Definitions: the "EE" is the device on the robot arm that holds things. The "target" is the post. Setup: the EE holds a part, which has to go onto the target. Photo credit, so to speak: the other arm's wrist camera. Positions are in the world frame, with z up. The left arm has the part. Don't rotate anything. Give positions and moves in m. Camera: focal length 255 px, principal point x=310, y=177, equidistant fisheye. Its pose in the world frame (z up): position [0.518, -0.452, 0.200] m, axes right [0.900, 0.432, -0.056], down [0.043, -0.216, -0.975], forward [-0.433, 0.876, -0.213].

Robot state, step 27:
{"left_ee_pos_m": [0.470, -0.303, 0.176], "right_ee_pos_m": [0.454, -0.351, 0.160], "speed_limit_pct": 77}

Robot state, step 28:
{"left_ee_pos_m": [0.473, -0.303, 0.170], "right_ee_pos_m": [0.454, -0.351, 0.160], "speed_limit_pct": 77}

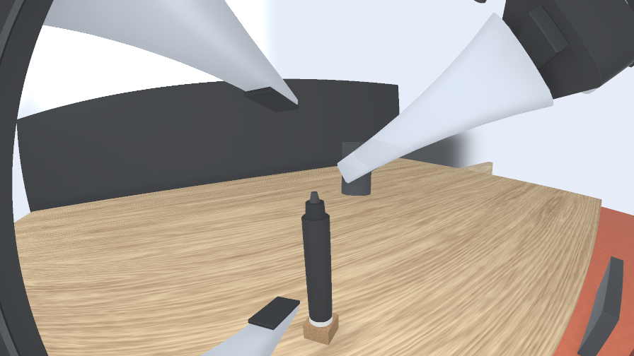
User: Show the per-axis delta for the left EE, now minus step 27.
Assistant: [0.003, 0.000, -0.006]
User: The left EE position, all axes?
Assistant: [0.473, -0.303, 0.170]
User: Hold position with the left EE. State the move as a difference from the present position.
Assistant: [0.000, 0.000, 0.000]
